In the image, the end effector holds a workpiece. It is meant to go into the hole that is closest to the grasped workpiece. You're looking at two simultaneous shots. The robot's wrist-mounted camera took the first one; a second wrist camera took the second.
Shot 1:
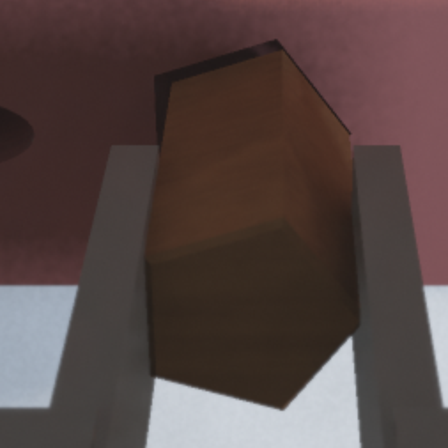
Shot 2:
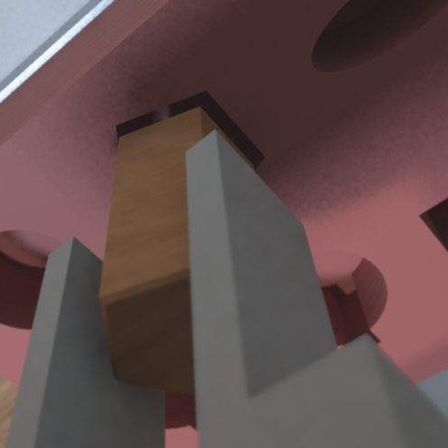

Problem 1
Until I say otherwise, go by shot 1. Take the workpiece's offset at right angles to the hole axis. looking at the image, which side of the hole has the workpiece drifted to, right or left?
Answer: right
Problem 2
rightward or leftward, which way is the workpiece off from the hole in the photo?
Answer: rightward
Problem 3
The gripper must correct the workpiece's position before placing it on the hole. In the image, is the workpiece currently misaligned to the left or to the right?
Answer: To the right
